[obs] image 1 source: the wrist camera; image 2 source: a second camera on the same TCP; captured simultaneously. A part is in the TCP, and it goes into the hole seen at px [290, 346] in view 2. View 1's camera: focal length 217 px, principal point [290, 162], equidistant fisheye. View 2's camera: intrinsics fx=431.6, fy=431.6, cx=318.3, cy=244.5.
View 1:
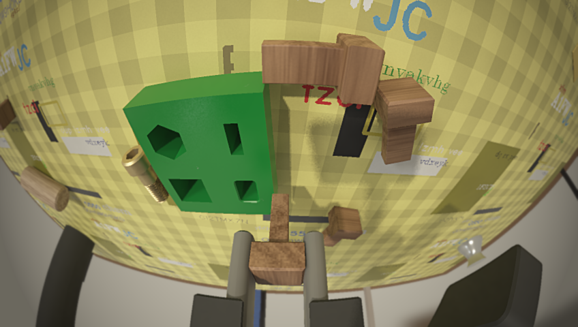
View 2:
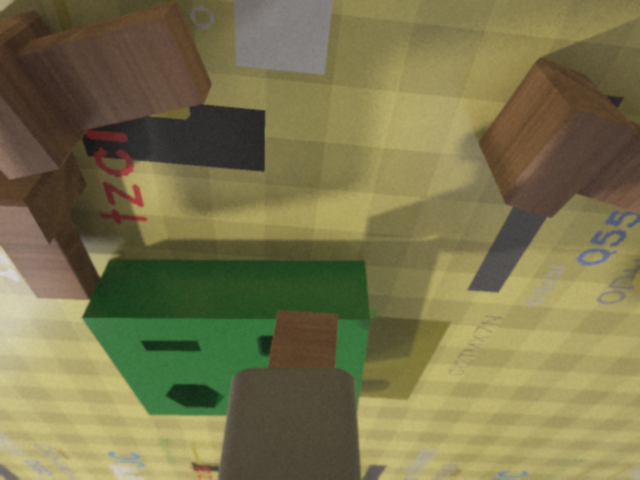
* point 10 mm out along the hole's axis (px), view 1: [244, 208]
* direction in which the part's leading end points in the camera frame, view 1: [0.01, -0.66, 0.76]
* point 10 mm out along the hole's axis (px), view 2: [287, 378]
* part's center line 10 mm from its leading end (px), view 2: [303, 356]
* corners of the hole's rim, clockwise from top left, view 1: [234, 181], [254, 181], [259, 201], [240, 201]
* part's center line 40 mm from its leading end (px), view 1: [278, 275]
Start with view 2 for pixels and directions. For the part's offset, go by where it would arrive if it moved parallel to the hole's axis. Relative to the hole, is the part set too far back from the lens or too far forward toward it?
Too far forward toward the lens, 17.8 mm.
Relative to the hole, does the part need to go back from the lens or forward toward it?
Back from the lens, 17.8 mm.
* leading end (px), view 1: [281, 203]
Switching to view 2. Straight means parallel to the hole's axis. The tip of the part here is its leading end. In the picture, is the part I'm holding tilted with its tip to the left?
No
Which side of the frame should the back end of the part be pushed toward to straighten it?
Right
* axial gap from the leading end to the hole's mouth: 3.0 mm
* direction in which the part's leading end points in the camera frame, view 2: [0.08, -0.72, 0.69]
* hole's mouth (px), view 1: [247, 192]
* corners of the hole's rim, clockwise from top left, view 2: [258, 336], [319, 337], [320, 356], [261, 355]
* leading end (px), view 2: [307, 321]
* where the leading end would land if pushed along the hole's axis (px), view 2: [308, 311]
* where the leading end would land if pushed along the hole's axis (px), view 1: [281, 198]
